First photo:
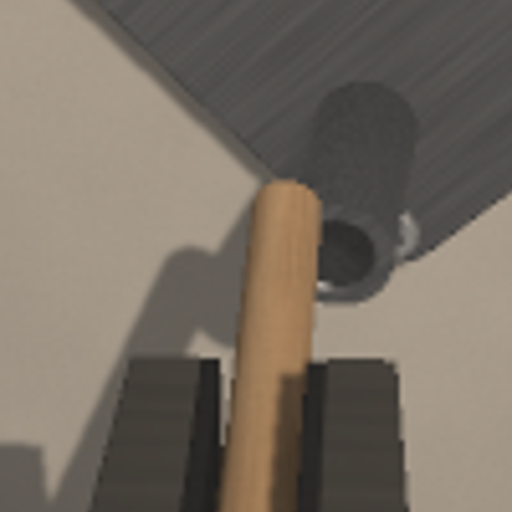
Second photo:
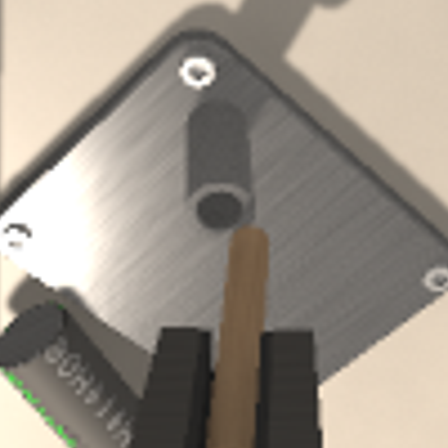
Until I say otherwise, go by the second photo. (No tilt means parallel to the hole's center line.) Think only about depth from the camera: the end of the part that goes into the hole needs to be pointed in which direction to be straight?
Toward the camera

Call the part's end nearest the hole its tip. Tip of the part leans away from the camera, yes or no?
Yes

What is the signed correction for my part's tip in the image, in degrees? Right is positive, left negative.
-5°

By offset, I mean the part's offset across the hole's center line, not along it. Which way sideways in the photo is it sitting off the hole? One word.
right

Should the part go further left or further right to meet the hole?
left

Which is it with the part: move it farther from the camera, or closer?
Move it closer to the camera, 5.7 mm.

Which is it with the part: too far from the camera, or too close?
Too far from the camera, 5.7 mm.

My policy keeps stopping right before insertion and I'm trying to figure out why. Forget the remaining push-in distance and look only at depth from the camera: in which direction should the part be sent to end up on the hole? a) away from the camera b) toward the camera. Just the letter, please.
b
